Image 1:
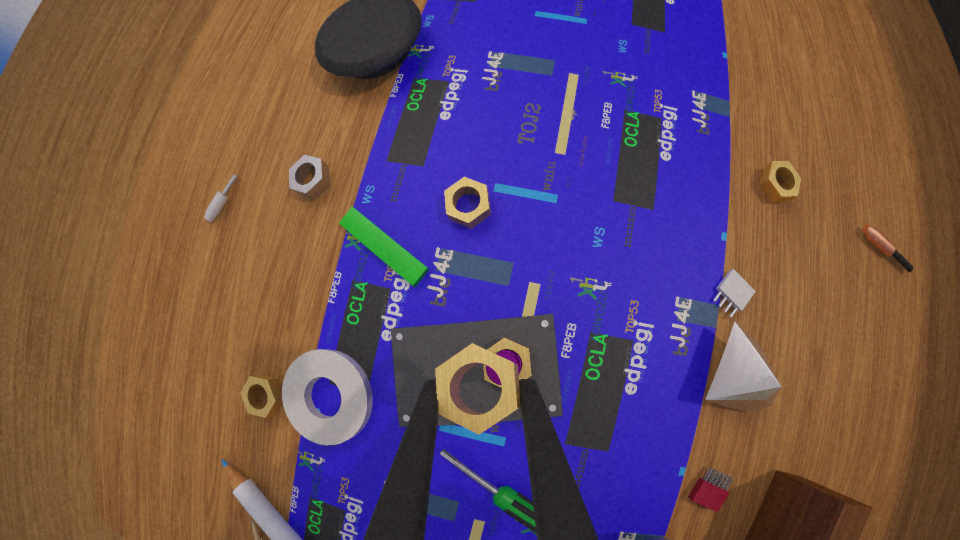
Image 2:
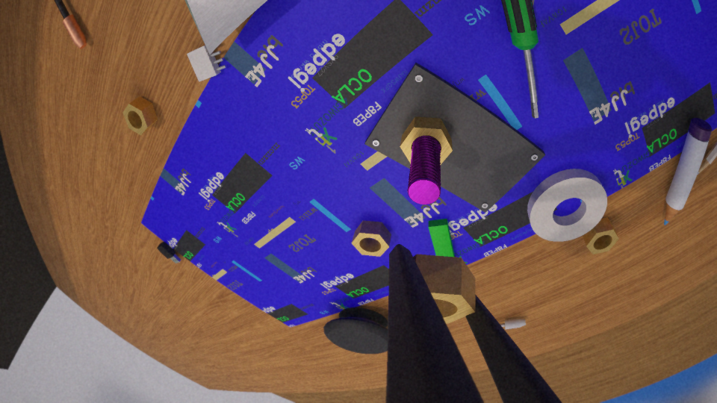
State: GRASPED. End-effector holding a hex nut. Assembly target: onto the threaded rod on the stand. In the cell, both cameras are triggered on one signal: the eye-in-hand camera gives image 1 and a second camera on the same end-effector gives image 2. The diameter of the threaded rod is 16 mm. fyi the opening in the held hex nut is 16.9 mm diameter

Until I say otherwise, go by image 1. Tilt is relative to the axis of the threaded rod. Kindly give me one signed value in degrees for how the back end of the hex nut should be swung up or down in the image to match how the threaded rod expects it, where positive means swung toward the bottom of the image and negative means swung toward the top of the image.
+6°

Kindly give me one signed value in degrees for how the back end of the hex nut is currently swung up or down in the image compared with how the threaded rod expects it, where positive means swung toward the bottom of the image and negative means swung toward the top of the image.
-6°

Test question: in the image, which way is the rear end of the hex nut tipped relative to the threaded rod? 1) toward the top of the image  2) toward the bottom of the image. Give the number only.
1

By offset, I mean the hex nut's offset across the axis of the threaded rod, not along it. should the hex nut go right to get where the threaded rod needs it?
yes

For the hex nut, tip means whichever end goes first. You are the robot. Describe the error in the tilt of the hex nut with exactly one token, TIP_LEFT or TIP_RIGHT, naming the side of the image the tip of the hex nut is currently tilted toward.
TIP_RIGHT

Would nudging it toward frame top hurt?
No
